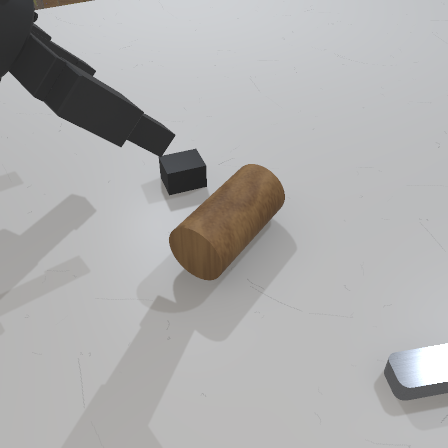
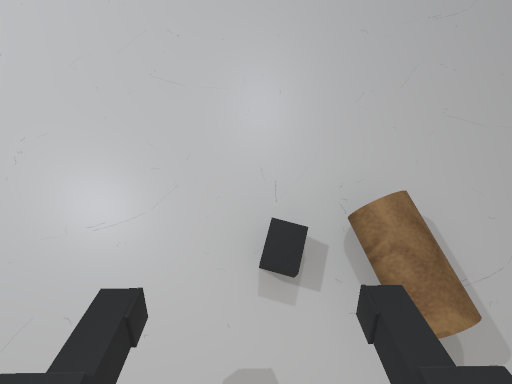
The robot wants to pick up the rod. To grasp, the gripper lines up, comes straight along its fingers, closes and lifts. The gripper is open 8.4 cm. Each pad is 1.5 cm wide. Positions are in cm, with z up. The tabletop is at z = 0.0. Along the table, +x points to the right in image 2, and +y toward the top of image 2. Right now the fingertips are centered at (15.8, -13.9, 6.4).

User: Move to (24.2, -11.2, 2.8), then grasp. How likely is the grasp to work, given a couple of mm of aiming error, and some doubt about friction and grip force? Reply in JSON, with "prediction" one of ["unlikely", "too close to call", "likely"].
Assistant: {"prediction": "too close to call"}

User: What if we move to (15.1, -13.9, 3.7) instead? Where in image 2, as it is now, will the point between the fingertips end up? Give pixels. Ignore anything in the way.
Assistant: (238, 302)

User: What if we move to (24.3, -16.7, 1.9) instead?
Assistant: (423, 362)

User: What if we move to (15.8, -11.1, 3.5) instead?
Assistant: (252, 245)

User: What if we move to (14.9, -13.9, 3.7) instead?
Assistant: (234, 302)

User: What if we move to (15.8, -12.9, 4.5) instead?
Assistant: (252, 280)

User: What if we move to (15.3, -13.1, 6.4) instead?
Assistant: (242, 279)

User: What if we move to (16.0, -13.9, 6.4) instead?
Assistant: (259, 300)
